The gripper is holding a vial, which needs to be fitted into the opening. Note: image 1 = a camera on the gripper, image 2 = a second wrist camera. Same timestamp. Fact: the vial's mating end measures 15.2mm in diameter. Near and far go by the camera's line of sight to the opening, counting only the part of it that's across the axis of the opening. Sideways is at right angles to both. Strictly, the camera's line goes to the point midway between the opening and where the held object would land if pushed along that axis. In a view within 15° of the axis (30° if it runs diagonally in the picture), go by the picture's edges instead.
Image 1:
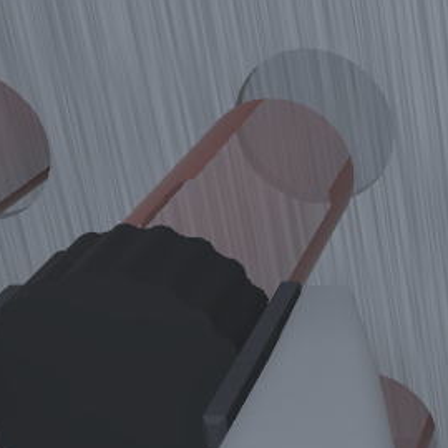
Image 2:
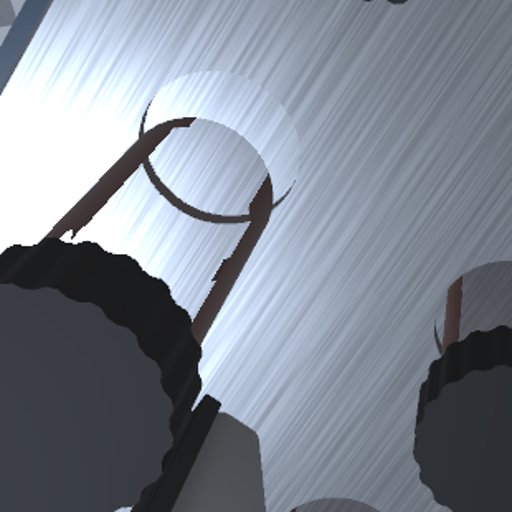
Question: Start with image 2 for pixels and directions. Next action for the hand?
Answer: Swing the vial's tail end 2° to the right, pivoting on its tip. Then slide it straight in.
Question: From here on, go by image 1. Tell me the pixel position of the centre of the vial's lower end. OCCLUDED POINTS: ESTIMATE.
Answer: (280, 168)
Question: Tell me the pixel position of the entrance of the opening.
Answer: (314, 127)
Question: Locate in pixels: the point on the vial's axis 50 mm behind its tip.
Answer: (124, 385)
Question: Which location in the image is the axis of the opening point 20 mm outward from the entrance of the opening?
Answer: (265, 182)
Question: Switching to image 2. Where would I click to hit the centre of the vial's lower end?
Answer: (199, 188)
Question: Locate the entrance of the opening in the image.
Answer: (219, 149)
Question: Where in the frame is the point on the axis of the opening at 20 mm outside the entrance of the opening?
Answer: (182, 211)
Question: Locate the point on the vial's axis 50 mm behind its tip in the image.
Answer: (44, 399)
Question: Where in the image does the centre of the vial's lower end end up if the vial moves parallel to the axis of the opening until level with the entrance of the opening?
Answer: (223, 147)
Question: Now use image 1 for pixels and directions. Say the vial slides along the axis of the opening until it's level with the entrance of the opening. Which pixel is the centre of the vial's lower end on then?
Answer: (312, 131)
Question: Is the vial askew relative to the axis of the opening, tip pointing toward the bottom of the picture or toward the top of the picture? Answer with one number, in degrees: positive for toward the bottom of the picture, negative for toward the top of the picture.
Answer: -1
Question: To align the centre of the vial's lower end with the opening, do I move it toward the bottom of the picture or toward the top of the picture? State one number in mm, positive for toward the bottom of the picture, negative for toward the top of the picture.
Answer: -0.5
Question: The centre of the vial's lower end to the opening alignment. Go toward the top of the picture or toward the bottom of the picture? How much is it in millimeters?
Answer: Up, 0.5 mm
